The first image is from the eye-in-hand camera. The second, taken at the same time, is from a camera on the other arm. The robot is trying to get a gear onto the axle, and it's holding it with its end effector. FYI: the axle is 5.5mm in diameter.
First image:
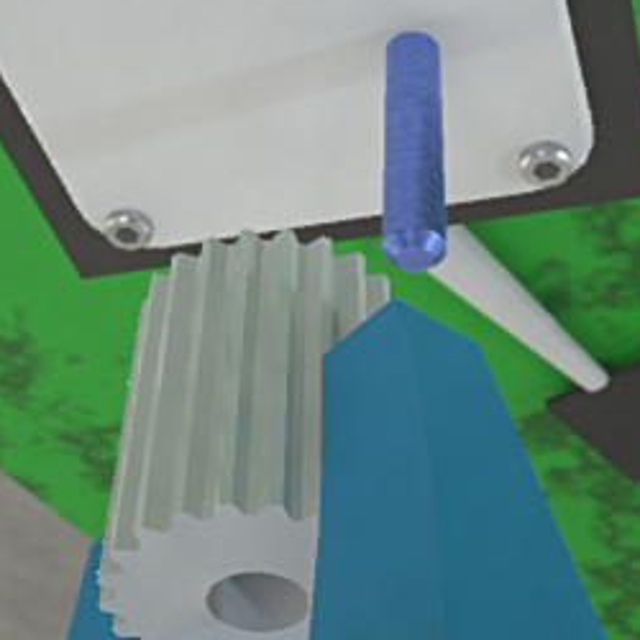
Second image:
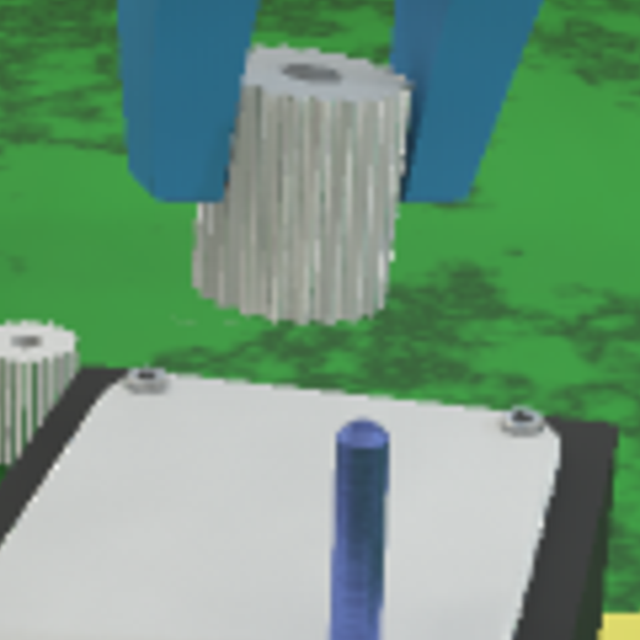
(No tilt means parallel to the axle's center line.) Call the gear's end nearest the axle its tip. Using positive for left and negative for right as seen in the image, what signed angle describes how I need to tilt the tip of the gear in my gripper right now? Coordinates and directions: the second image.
-4°
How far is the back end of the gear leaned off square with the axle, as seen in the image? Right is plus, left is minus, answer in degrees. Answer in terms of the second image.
4°
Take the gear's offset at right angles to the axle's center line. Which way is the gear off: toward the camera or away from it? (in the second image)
Away from the camera, 9 mm.
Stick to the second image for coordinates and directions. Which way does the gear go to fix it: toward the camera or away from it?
Toward the camera, 9 mm.
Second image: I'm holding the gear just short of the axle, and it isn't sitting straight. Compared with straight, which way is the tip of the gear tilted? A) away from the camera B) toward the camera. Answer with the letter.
B
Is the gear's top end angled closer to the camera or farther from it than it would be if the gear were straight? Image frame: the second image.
It's angled farther from the camera.
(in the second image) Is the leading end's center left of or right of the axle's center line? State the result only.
Left
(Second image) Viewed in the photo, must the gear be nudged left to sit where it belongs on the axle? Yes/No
No
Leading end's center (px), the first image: x=271, y=324
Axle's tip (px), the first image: x=414, y=259
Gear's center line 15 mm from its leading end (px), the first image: x=263, y=493
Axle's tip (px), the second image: x=363, y=425
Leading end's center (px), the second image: x=288, y=289
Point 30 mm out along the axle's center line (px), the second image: x=374, y=145
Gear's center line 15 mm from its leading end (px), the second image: x=304, y=149
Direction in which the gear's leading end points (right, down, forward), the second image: [-0.15, 0.91, 0.38]
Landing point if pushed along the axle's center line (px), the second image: x=286, y=386
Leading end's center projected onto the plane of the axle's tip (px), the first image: x=282, y=218
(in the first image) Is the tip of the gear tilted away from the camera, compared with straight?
Yes
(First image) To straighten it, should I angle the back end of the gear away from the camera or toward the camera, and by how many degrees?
Away from the camera, 5 degrees
